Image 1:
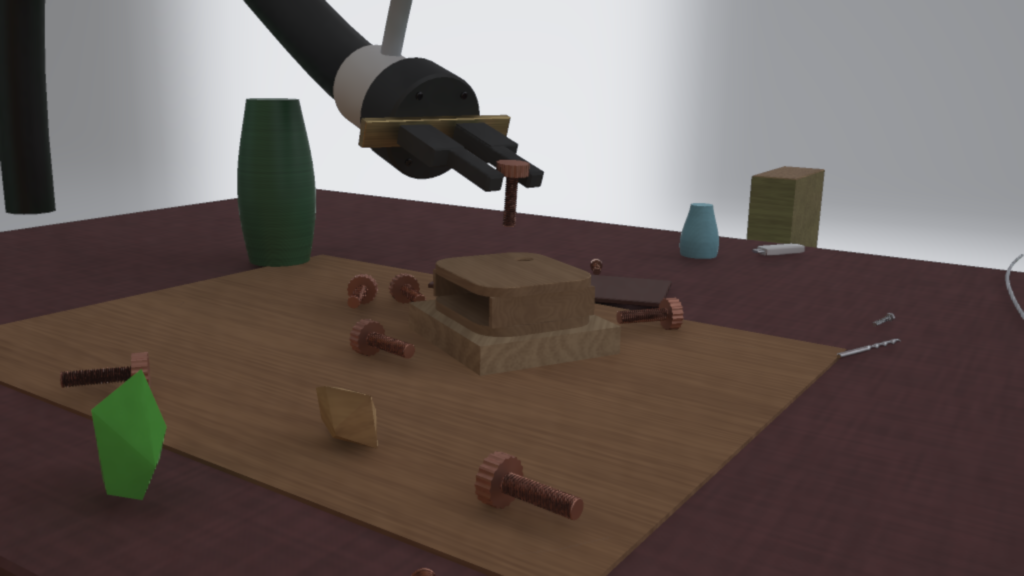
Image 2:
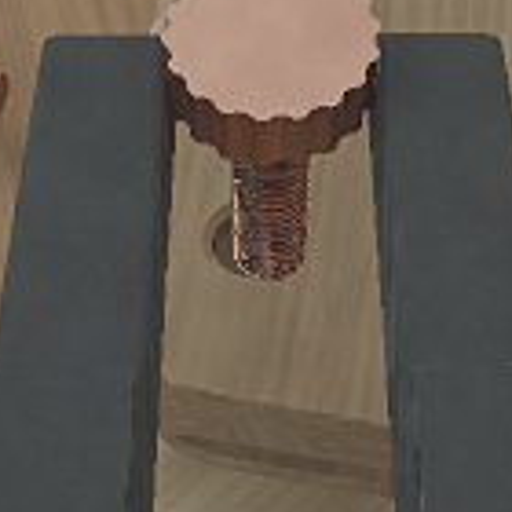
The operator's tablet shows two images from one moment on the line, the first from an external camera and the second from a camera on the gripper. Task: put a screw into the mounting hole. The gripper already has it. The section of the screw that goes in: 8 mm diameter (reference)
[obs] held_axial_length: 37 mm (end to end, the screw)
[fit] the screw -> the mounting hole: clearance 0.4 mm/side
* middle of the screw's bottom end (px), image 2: (270, 252)
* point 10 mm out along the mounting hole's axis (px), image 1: (524, 242)
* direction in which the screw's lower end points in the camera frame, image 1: [-0.06, 0.95, 0.31]
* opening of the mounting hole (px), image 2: (247, 239)
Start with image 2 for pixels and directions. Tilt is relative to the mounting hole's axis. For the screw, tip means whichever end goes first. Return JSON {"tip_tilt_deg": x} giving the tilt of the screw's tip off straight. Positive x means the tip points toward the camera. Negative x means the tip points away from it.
{"tip_tilt_deg": 5}
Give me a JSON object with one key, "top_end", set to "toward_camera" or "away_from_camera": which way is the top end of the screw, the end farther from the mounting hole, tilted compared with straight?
{"top_end": "away_from_camera"}
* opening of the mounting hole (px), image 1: (523, 259)
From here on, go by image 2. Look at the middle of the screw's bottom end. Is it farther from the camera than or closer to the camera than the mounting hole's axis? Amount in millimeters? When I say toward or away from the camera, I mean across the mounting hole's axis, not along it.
11.1 mm closer
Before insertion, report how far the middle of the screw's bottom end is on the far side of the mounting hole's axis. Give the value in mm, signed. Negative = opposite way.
-11.1
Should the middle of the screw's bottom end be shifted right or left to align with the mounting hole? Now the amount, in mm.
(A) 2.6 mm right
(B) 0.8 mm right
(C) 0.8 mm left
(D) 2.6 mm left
D
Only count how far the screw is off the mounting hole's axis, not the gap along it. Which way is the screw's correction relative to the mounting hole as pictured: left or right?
Left
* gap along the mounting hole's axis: 18.7 mm
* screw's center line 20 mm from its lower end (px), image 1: (511, 192)
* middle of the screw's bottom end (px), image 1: (509, 225)
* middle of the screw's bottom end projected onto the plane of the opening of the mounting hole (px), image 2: (271, 321)
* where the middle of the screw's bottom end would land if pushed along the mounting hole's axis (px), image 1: (508, 256)
